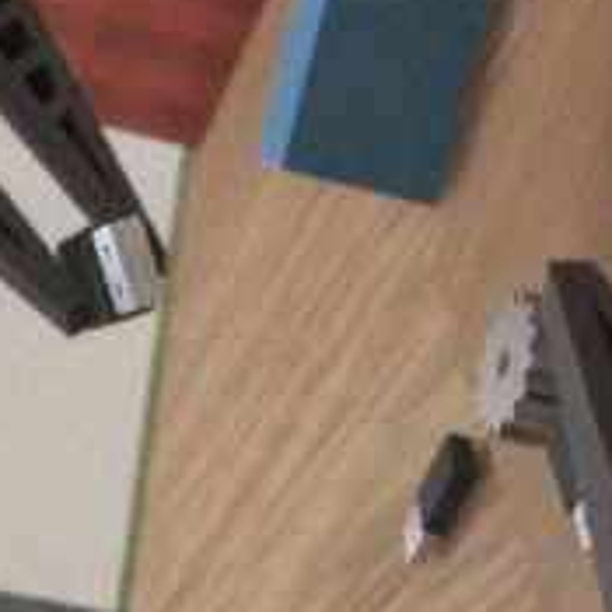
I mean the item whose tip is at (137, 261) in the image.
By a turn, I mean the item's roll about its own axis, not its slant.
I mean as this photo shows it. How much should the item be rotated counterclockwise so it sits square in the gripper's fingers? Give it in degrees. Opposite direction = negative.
+16
